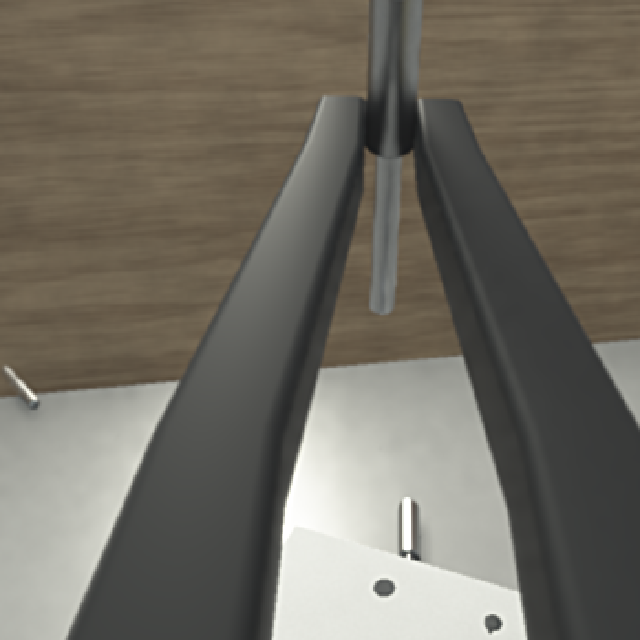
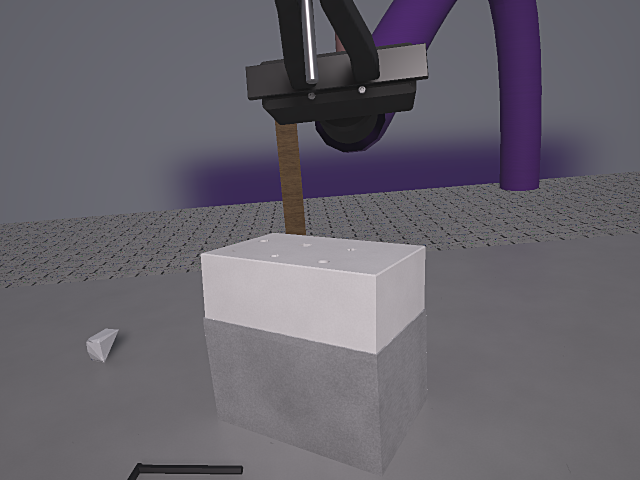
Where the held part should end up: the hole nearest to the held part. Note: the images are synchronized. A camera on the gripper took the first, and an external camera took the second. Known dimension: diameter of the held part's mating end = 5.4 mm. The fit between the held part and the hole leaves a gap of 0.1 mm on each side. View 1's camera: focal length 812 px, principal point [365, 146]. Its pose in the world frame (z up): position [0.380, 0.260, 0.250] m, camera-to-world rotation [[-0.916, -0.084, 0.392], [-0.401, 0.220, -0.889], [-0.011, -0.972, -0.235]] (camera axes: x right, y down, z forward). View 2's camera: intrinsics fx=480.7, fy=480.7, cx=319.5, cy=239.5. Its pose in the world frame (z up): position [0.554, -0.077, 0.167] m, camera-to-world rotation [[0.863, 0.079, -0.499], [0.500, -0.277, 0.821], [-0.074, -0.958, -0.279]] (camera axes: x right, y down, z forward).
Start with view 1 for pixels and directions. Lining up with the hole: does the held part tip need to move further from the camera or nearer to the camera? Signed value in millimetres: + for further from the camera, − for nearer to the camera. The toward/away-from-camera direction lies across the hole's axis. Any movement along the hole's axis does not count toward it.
0.1
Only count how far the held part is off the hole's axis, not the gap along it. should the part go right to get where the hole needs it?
no
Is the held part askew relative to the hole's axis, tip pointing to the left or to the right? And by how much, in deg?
Left, 4°
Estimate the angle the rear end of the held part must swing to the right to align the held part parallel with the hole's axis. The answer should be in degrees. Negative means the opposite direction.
-4
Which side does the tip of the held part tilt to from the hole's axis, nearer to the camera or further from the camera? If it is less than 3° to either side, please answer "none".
Further
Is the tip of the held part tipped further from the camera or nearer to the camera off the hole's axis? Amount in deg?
Further, 11°
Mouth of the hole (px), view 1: [384, 587]
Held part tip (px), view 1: [381, 307]
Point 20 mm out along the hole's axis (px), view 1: [380, 524]
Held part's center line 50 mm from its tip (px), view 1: [391, 102]
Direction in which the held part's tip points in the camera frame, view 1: [-0.03, 0.87, 0.50]
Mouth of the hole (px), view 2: [323, 261]
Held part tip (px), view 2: [312, 82]
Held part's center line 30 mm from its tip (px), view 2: [307, 12]
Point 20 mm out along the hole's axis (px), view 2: [322, 218]
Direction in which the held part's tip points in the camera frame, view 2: [0.08, 1.00, -0.01]
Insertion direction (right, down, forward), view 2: [0.02, 0.98, 0.20]
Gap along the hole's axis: 79.3 mm
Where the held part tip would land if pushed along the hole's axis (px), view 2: [317, 261]
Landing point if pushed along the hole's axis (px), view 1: [396, 587]
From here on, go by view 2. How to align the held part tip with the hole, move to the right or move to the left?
Right
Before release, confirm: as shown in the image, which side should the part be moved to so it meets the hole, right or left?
Right
